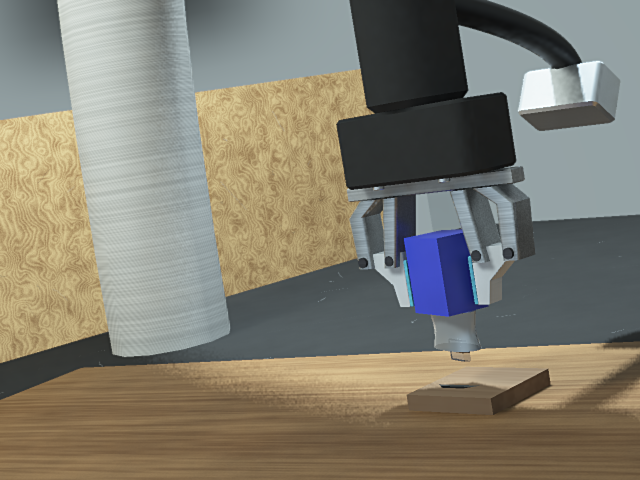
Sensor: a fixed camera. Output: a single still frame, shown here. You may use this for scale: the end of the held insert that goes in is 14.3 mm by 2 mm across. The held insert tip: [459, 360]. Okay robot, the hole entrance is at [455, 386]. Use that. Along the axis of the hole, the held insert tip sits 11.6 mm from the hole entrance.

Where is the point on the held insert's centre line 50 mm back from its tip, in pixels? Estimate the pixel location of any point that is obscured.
[441, 243]
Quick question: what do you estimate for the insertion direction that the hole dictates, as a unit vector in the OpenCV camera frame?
[0.17, 0.98, 0.10]
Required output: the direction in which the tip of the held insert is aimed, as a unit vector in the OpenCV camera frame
[0.16, 0.98, 0.09]
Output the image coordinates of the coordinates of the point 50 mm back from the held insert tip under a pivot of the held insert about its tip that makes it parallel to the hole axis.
[440, 243]
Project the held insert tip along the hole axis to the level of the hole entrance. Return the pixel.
[464, 386]
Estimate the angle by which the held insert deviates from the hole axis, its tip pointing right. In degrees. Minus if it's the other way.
0
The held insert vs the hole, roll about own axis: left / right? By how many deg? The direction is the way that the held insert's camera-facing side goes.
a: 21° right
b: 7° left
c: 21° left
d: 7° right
c
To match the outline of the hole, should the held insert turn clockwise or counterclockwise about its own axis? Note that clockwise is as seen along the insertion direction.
Counterclockwise
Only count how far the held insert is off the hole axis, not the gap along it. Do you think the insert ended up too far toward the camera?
Yes
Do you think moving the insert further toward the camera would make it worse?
Yes
